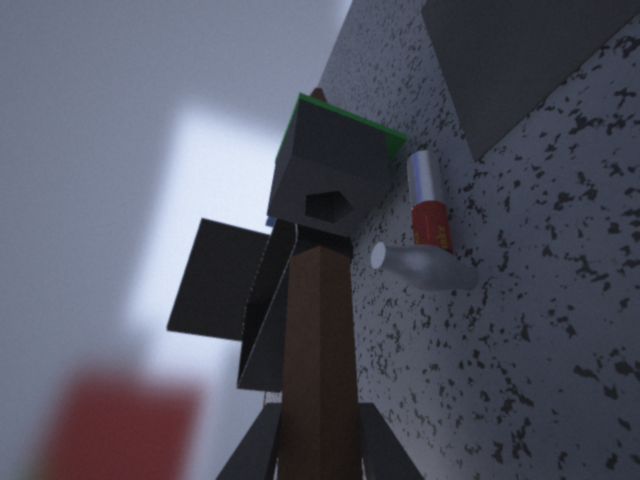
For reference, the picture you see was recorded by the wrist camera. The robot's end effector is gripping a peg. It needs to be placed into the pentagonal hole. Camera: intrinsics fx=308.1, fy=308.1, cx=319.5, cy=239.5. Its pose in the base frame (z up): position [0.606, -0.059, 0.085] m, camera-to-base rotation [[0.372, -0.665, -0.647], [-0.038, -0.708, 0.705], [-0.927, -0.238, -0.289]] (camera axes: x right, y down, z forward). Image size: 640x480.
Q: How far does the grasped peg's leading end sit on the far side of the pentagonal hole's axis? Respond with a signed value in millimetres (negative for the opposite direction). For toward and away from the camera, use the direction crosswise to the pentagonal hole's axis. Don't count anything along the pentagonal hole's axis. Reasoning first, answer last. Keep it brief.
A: Tip at (319, 261), pentagonal hole at (327, 207)
Gap along the axis ≈ 45.5 mm
Pushed straight in, it lands at (322, 204)
Its miss has a component of 2.8 px to the near side
Scale that way ≈ 0.91 px/mm
Offset = 2.8 / 0.91 = 3.1 mm
Answer: -3.1
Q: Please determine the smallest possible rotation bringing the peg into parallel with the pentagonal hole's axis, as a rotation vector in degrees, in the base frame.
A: [-2, 1, -1]
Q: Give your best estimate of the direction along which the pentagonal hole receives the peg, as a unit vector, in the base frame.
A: [0.22, 0.97, 0.00]
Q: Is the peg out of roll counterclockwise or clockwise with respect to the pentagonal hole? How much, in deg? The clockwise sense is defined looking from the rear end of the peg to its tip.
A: counterclockwise, 22°
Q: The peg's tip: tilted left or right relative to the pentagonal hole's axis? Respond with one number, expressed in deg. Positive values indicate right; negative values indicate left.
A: -3
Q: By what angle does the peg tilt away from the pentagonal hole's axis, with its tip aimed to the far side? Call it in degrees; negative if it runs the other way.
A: 0
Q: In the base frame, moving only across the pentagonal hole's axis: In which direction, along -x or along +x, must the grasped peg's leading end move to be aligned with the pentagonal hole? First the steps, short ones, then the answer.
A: Move right ≈ 3.4 mm, along [0.35, -0.08, -0.93]
Move to the far side ≈ 3.0 mm, along [-0.91, 0.21, -0.36]
x: 3.4 × 0.35 + 3.0 × -0.91 = -1.5 mm
Answer: -x
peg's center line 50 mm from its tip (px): (319, 345)
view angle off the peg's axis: 61°
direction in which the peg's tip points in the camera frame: [0.00, -0.84, 0.55]
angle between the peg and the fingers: 57°
